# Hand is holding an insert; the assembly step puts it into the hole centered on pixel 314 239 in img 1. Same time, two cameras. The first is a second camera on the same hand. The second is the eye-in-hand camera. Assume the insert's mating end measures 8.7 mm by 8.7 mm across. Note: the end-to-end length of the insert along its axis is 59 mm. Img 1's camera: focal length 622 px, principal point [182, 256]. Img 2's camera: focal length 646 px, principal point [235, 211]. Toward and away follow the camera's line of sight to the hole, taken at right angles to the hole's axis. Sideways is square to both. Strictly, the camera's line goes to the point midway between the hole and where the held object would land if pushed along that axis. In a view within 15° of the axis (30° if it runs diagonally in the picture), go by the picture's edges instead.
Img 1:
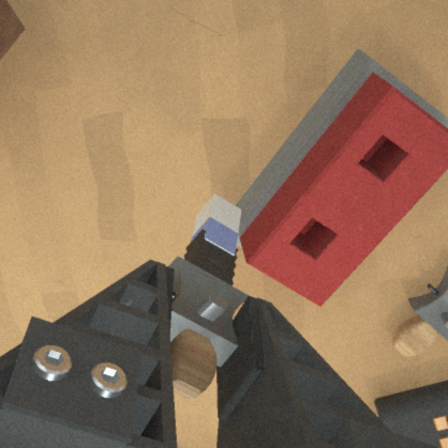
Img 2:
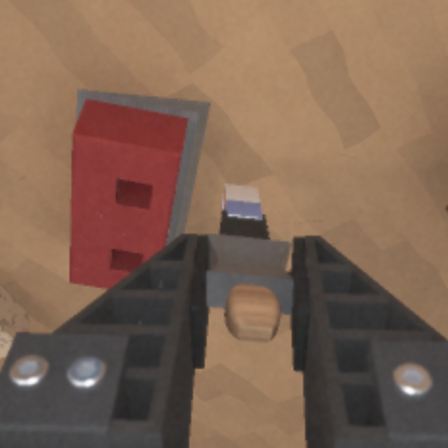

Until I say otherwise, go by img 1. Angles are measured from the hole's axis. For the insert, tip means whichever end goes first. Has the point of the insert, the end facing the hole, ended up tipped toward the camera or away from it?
Toward the camera

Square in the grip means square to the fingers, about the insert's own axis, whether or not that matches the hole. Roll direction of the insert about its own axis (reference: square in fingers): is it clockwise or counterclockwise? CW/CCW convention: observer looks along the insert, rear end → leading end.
Clockwise
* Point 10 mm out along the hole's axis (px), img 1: [323, 256]

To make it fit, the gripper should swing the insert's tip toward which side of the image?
Left

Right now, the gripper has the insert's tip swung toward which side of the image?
Right

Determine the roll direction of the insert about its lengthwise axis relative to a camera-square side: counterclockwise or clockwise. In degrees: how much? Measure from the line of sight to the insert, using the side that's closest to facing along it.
25° clockwise
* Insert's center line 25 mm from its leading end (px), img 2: [244, 245]

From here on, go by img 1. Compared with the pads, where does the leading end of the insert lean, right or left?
Right

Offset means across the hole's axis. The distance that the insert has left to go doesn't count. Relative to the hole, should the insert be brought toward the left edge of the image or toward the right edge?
It should be brought toward the right edge.
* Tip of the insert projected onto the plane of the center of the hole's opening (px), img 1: [218, 208]
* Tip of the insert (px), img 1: [219, 211]
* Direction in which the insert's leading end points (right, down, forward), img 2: [-0.05, -0.45, 0.89]
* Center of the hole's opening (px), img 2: [133, 195]
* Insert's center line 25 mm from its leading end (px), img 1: [206, 274]
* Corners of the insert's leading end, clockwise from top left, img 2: [225, 183], [256, 187], [251, 214], [221, 211]
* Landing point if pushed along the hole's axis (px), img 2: [238, 195]
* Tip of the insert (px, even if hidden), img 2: [238, 199]
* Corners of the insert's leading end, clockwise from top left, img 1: [214, 193], [240, 209], [223, 227], [198, 213]
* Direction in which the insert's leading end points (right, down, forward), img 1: [0.16, -0.67, 0.73]

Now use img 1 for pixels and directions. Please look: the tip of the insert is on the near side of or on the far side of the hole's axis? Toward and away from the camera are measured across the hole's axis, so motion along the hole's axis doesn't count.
Near side
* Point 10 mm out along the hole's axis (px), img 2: [126, 220]

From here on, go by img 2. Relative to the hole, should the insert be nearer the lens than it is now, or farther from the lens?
Farther

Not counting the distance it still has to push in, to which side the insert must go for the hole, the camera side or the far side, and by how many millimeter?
To the far side, 7 mm.
